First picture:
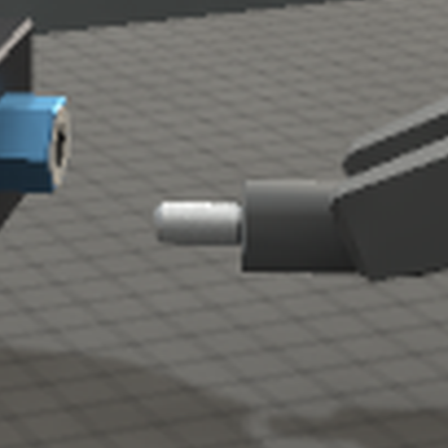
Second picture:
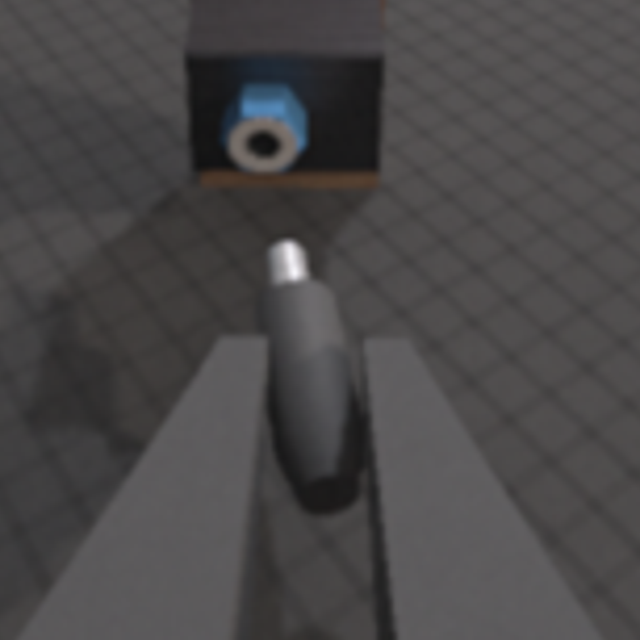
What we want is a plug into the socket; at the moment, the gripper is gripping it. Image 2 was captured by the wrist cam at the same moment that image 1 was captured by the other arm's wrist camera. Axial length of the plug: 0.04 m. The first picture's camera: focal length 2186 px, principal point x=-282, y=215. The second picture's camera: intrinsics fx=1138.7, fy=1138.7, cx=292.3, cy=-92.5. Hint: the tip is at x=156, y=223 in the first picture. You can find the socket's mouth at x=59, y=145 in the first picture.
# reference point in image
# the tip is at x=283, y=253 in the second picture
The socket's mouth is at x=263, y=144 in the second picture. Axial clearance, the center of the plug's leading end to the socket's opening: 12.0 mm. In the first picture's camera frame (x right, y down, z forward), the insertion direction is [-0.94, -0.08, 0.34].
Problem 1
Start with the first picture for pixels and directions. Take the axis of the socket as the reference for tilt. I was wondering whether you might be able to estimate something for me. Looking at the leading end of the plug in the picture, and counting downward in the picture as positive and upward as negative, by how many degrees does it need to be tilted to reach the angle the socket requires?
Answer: -3°
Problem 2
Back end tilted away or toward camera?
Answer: away
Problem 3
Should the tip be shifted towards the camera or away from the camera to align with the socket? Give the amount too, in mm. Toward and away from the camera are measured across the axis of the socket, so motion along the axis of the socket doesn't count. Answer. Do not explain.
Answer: 6.7 mm towards
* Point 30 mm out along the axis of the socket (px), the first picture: x=300, y=162
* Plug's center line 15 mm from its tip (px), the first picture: x=276, y=226
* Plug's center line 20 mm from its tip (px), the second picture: x=304, y=361
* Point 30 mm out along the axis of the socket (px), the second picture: x=252, y=292
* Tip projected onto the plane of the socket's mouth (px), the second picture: x=286, y=198
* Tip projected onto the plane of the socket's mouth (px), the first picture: x=64, y=215
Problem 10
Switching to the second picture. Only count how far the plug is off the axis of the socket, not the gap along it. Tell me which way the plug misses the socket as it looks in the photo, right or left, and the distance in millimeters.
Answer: Right, 4.0 millimeters
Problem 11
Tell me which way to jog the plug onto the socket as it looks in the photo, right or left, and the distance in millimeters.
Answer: Left, 4.0 millimeters
